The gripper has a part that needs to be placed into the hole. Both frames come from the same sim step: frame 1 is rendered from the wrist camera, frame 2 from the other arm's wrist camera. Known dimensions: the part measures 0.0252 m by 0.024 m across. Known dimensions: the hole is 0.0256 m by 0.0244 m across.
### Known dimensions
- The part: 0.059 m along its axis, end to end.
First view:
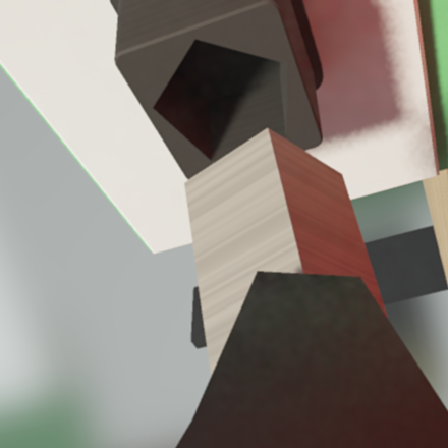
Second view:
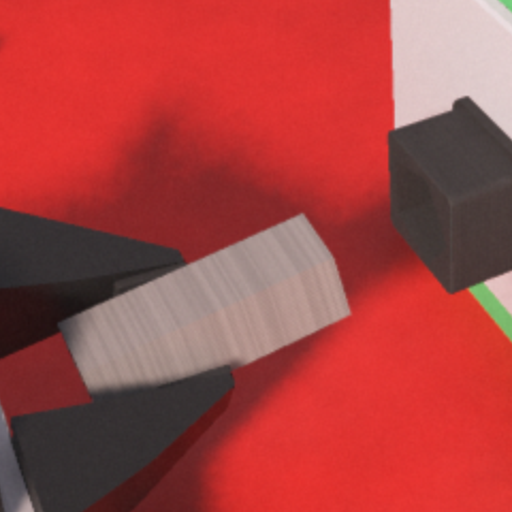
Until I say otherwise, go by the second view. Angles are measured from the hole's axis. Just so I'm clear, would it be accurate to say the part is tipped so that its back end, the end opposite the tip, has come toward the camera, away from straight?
No
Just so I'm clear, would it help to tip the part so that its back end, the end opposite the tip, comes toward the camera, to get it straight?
Yes
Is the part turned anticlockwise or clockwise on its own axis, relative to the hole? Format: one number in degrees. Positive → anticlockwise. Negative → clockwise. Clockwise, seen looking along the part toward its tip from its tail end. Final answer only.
-22
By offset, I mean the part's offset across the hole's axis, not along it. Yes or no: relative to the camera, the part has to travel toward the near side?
Yes
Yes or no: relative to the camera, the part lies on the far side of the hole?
Yes
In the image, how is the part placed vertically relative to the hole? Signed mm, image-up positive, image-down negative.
-4.0 mm
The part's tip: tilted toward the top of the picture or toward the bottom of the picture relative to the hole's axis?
Up
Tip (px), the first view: (264, 198)
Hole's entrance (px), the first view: (227, 105)
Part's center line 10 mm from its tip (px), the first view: (274, 243)
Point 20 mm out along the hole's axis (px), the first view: (230, 186)
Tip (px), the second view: (323, 266)
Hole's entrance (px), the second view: (418, 213)
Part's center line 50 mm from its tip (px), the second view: (119, 361)
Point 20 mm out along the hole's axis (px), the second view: (341, 241)
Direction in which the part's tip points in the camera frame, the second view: [0.87, -0.40, 0.29]
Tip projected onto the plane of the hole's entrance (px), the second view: (419, 231)
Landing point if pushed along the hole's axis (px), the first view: (256, 96)
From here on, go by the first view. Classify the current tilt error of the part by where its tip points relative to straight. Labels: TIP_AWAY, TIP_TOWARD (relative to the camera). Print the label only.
TIP_AWAY
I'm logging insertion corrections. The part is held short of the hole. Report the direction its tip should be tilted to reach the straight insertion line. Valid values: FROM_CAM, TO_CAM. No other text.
TO_CAM
